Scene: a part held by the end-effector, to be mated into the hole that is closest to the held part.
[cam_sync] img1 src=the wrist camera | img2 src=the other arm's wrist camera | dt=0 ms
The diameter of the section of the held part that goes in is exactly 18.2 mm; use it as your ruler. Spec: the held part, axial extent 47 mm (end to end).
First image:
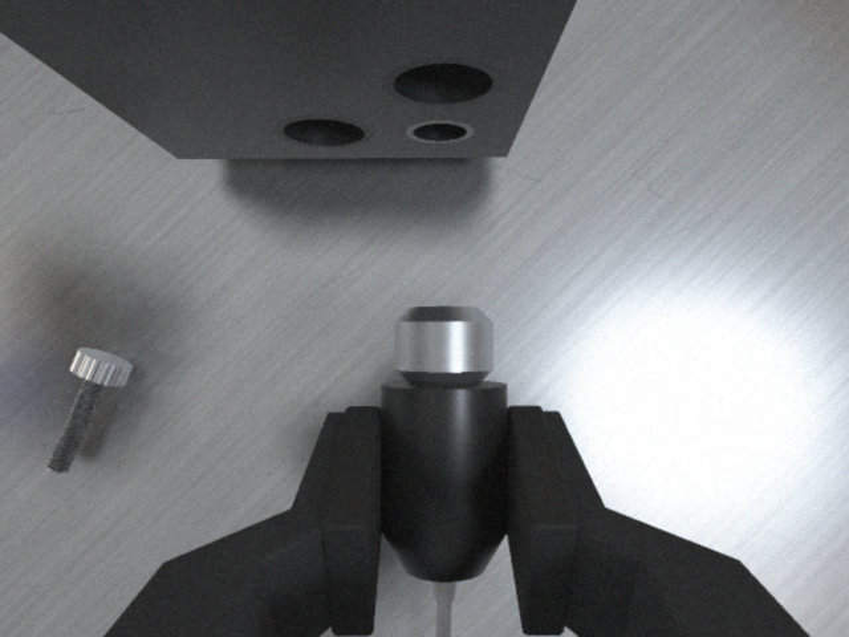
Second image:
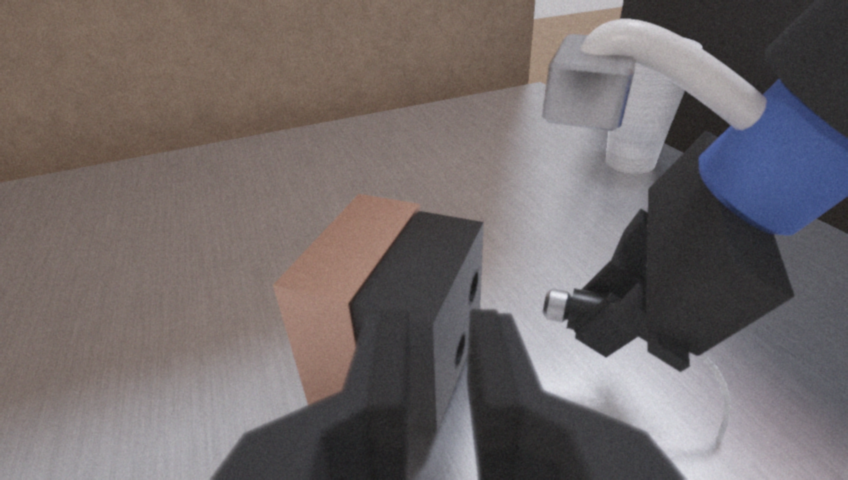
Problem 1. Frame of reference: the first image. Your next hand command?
It's lined up and straight, so slide it straight in.
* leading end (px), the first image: (443, 307)
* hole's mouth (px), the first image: (442, 85)
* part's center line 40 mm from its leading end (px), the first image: (444, 527)
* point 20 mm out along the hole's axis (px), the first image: (443, 191)
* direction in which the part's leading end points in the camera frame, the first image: [0.00, -1.00, 0.03]
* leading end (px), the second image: (544, 302)
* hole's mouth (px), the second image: (473, 287)
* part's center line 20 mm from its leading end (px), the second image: (581, 310)
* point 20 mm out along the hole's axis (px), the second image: (507, 294)
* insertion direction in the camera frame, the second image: [-0.93, -0.18, 0.31]
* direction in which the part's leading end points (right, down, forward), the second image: [-0.93, -0.18, 0.31]
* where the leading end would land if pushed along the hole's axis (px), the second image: (473, 287)
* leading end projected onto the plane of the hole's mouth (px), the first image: (442, 85)
